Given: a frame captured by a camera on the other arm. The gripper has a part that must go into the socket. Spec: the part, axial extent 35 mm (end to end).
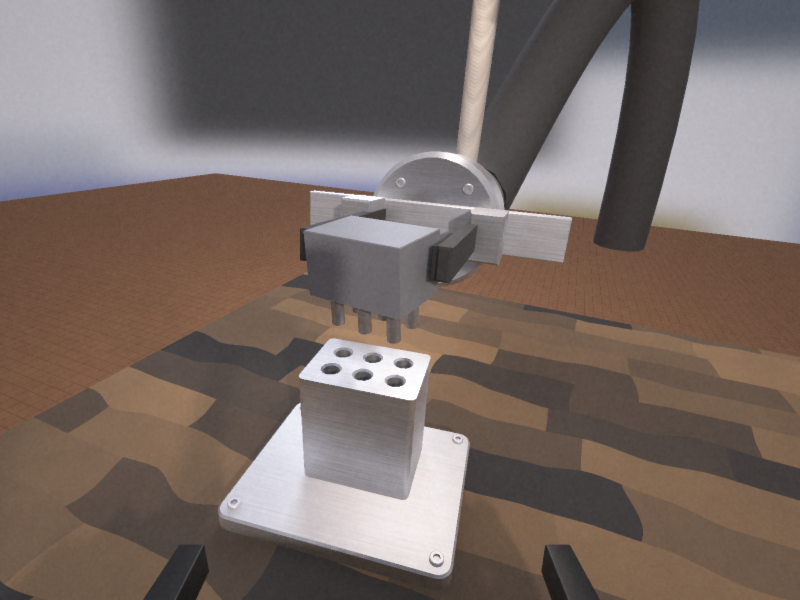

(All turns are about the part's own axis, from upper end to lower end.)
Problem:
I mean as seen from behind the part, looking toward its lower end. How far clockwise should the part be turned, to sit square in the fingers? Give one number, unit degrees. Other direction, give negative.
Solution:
-14.0
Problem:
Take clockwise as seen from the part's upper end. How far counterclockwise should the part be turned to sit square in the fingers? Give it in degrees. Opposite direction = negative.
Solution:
14.0
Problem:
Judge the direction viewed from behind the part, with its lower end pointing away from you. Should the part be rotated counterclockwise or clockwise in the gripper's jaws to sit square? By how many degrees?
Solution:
counterclockwise, 14.0 degrees
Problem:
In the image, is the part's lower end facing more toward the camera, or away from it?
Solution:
away
